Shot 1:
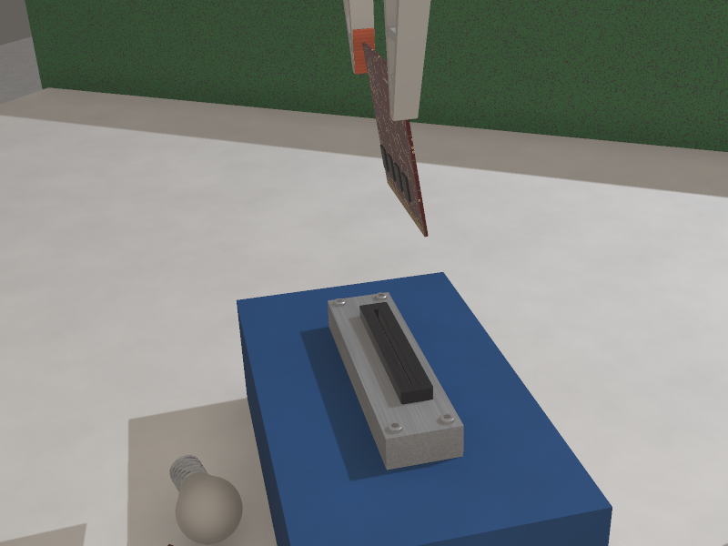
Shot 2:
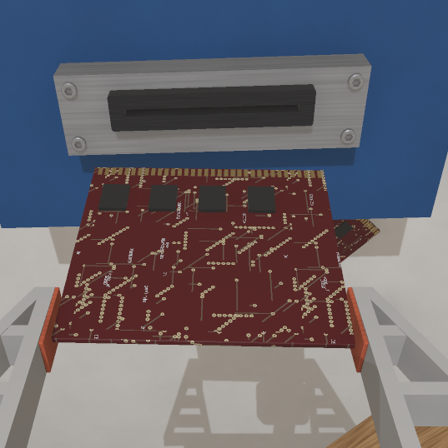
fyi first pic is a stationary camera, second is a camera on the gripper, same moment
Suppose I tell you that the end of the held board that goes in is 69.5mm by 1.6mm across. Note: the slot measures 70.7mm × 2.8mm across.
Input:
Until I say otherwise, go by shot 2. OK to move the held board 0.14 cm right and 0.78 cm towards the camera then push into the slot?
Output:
No. That move goes the wrong way. Swing the held board's rear end 8° towards the camera, pivoting on its leading end. Move the held board 0.14 cm right and 0.78 cm away from the camera. Then push it straight in.
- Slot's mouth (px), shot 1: [393, 343]
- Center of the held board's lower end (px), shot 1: [406, 207]
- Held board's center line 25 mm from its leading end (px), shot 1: [397, 154]
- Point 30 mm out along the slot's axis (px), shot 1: [392, 286]
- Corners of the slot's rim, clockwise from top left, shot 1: [373, 309], [378, 308], [416, 382], [410, 383]
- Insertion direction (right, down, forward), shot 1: [0.03, 0.90, 0.44]
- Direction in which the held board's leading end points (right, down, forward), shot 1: [0.18, 0.88, 0.43]
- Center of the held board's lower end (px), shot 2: [208, 170]
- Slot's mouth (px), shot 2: [211, 111]
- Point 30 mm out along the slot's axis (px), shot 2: [212, 142]
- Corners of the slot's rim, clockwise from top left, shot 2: [124, 110], [299, 105], [299, 111], [125, 117]
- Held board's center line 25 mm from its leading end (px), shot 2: [206, 223]
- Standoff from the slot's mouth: 6.72 cm
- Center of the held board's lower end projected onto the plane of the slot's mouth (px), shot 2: [207, 91]
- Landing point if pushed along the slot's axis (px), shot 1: [408, 339]
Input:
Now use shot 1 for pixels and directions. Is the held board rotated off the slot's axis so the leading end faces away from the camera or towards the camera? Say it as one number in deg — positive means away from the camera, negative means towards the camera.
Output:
0
